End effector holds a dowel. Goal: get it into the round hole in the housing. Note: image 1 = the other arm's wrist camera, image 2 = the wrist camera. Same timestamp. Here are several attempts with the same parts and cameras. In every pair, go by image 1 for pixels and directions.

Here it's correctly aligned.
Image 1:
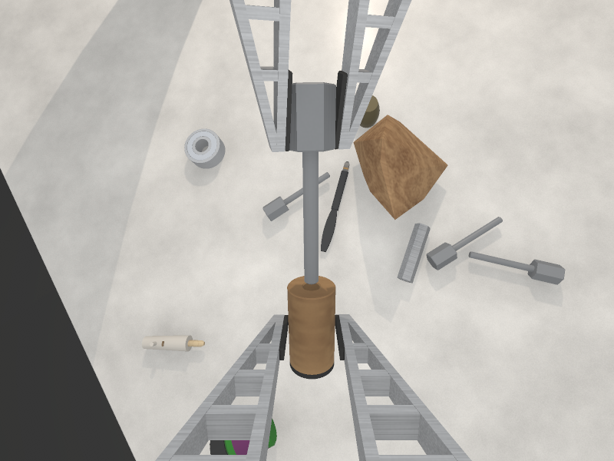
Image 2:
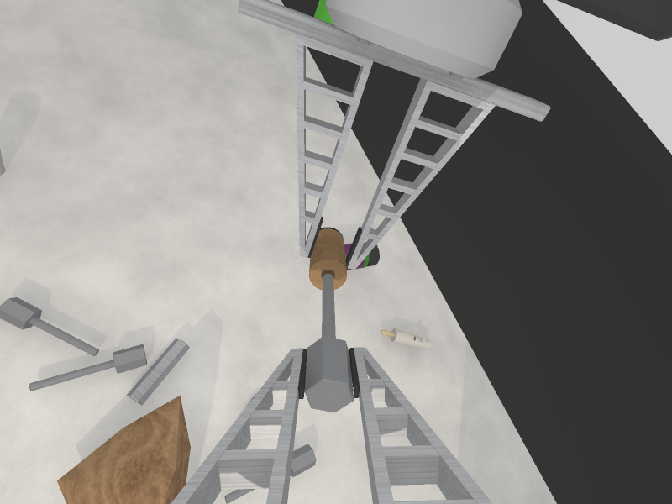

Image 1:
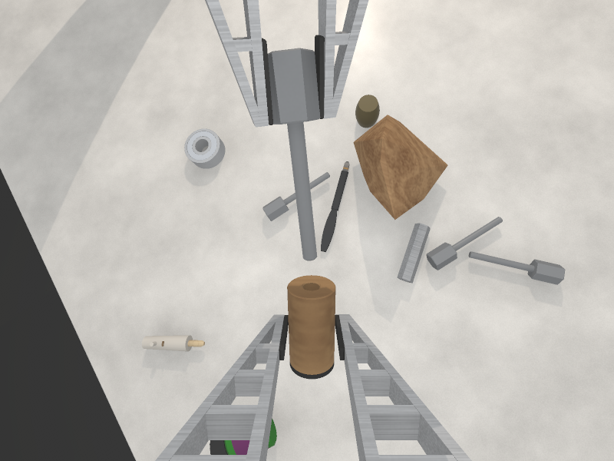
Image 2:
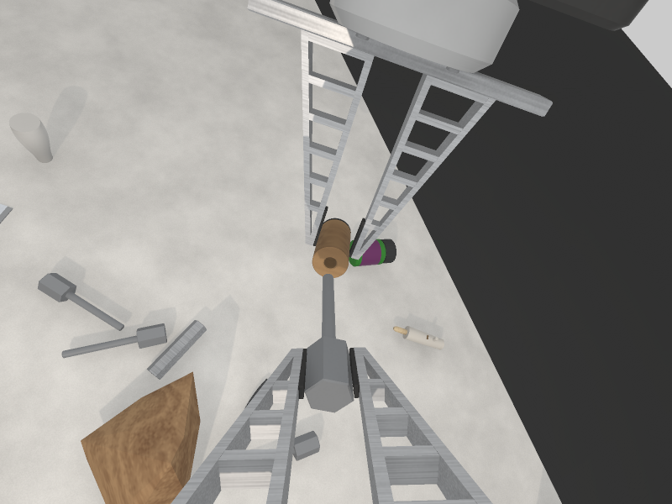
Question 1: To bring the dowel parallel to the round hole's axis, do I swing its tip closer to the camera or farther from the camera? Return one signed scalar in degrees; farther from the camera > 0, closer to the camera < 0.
-2
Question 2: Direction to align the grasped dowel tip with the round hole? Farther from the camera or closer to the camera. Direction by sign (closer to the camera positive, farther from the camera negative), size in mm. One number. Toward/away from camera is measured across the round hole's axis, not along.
2
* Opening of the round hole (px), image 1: (311, 285)

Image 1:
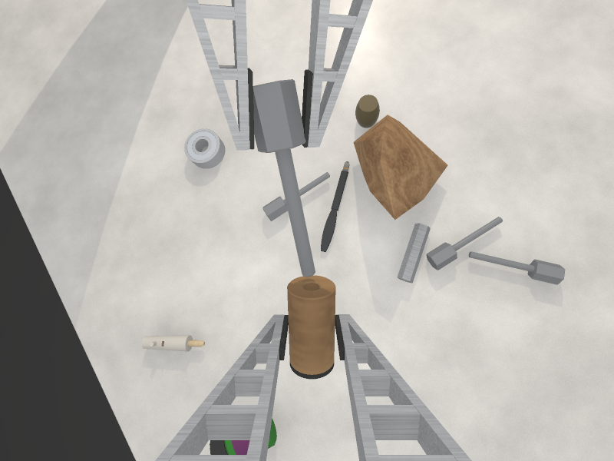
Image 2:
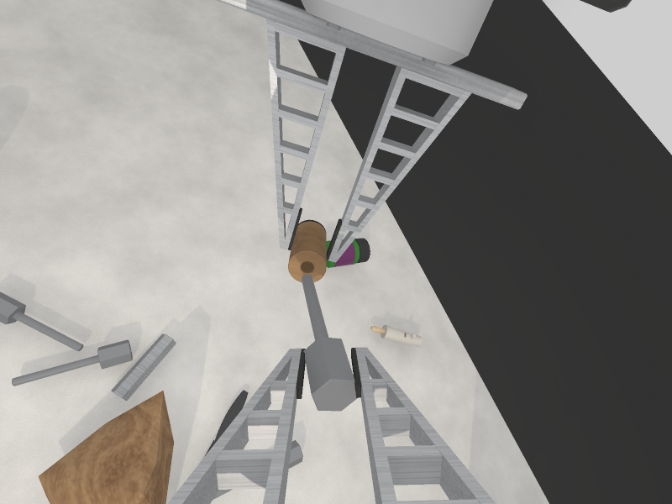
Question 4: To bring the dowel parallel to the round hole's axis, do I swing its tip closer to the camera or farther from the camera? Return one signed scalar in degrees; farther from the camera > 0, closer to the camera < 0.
-3
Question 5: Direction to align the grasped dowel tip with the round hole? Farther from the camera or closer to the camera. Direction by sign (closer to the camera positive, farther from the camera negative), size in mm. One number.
4
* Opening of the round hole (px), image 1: (311, 285)

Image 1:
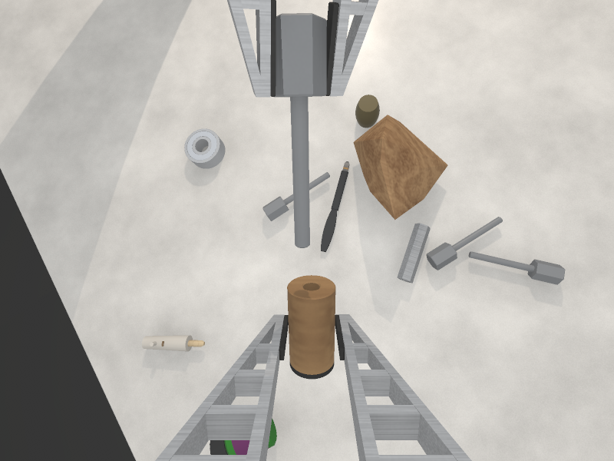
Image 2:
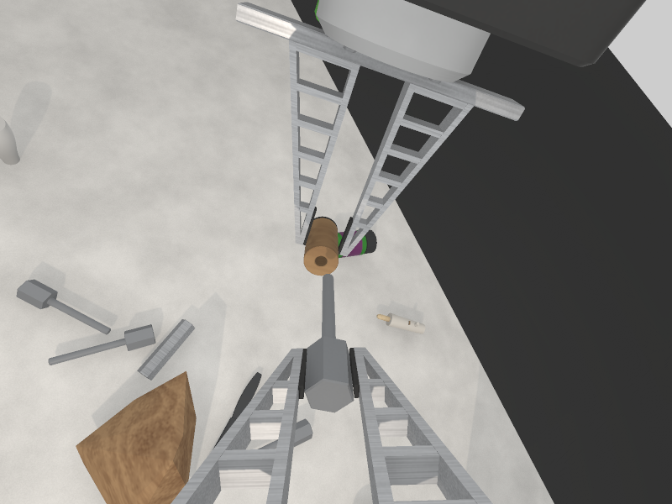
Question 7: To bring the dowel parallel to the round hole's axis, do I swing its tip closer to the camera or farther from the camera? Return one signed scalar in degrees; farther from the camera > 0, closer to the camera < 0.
-2
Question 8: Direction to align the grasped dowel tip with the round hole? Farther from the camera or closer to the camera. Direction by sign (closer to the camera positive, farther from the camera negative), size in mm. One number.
-3
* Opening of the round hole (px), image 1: (311, 285)
